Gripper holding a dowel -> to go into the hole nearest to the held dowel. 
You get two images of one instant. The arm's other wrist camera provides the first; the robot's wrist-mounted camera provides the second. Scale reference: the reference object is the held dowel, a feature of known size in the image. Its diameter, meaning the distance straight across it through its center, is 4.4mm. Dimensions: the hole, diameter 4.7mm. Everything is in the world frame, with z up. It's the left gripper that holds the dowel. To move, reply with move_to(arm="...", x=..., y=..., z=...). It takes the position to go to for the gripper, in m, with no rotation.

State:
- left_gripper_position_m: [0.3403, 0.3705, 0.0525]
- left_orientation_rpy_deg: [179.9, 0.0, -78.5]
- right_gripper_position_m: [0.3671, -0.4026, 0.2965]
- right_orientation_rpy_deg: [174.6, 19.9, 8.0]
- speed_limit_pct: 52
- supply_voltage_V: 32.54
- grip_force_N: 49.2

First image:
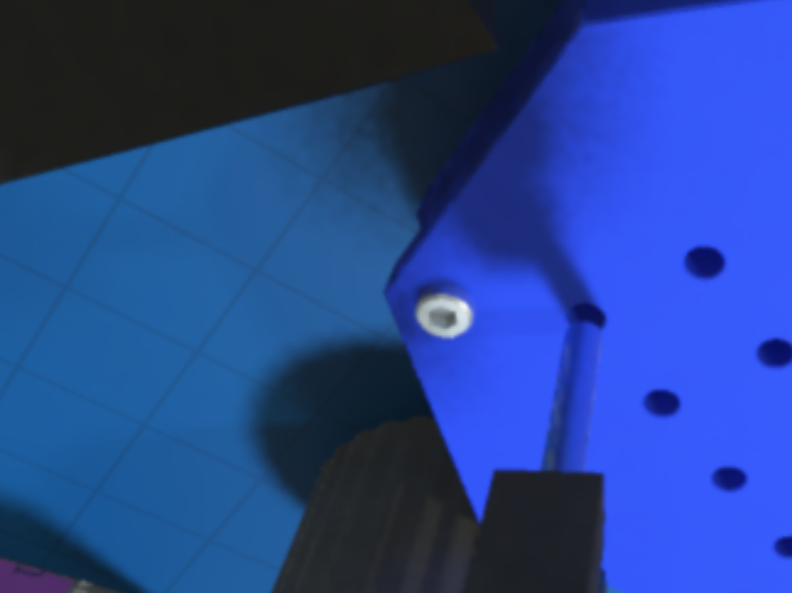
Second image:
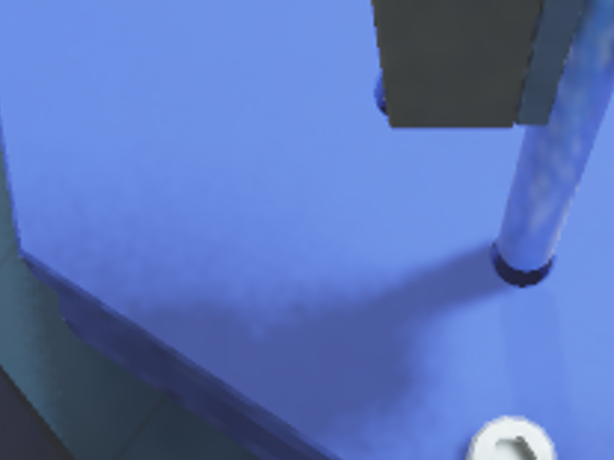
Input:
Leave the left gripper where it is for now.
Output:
move_to(arm="left", x=0.3403, y=0.3705, z=0.0525)
